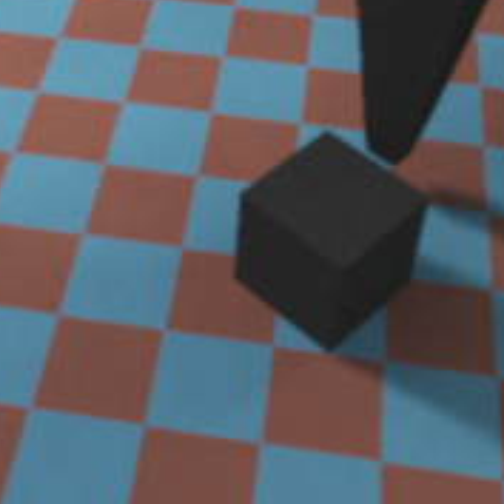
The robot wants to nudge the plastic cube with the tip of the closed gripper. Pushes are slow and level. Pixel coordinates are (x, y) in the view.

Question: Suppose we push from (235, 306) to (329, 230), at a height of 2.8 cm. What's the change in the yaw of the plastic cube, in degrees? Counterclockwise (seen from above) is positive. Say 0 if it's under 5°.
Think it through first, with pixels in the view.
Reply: In the view, it goes mostly right.
The center of mass is at (328, 239). Projected to the push's height, it's at (329, 231).
The push's line passes through the center of mass.
Pushing right, through the center of mass, slides it with almost no turn.
Answer: 0
